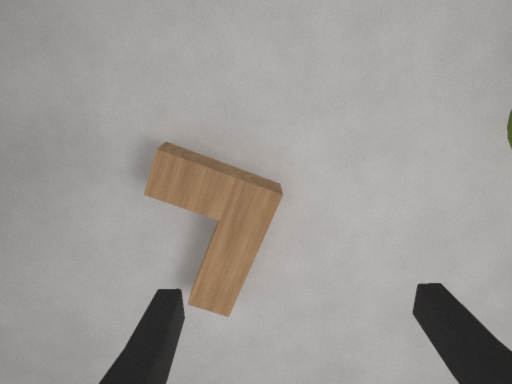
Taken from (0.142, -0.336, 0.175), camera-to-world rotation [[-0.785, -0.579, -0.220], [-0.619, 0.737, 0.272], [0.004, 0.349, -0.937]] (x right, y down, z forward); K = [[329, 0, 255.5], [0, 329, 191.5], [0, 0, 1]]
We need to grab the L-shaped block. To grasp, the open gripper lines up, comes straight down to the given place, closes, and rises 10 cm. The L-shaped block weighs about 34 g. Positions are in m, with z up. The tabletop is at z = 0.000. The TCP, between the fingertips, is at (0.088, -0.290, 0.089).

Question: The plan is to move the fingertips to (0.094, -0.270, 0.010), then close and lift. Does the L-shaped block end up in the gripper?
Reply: Yes.

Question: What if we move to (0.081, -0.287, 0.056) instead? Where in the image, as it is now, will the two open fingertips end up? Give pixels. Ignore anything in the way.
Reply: (209, 265) and (384, 261)

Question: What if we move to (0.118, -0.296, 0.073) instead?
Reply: (129, 218) and (346, 213)

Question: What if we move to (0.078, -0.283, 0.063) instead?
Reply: (207, 284) and (389, 280)
